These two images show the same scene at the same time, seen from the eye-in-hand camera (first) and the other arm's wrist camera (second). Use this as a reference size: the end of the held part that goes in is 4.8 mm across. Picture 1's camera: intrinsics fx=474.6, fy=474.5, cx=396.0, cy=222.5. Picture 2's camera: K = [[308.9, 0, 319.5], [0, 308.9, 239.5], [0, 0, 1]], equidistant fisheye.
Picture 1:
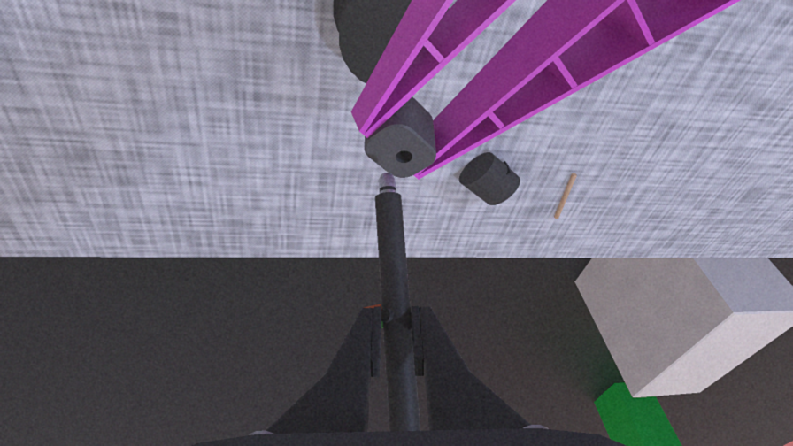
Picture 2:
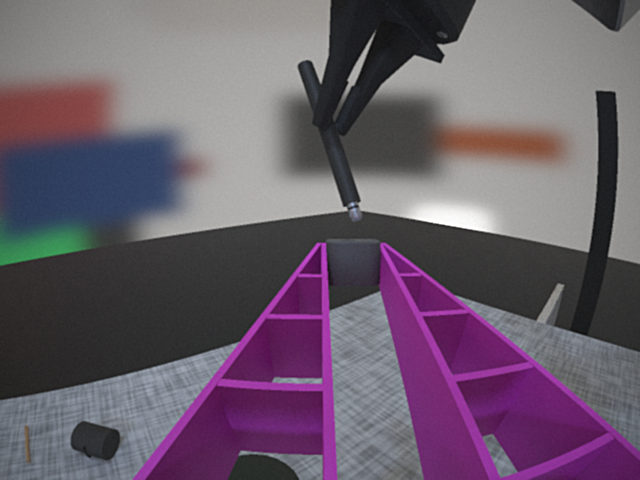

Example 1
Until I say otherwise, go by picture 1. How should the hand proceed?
Swing the held part's rear end 3° left and 19° to the near side, pivoting on its leading end. Move the held part 0.52 cm right. Then slide it straight in.
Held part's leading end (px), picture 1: (386, 174)
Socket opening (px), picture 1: (404, 156)
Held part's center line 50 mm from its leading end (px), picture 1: (399, 355)
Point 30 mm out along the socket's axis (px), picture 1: (407, 239)
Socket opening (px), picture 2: (348, 240)
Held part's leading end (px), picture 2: (357, 220)
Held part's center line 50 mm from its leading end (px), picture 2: (321, 110)
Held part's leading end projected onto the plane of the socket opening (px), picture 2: (357, 239)
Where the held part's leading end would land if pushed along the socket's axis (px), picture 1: (386, 156)

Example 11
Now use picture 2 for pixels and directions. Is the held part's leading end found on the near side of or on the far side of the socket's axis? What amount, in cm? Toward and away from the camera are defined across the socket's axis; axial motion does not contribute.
Far side, 0.41 cm

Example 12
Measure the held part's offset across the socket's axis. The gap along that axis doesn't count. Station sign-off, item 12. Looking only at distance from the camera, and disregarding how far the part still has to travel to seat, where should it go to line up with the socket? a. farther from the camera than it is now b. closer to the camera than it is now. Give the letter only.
b
